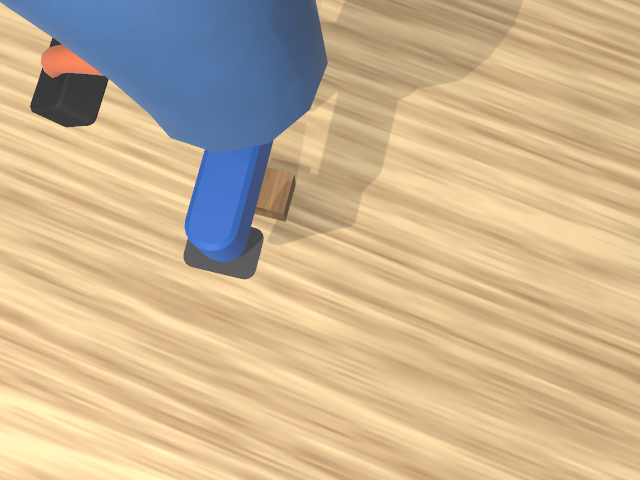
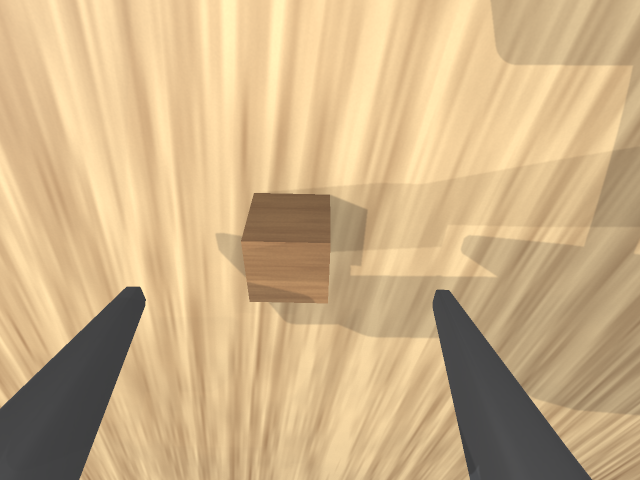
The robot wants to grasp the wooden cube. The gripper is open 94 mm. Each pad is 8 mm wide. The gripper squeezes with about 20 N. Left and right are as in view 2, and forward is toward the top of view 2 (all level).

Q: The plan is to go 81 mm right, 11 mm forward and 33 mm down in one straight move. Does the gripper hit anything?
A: Yes
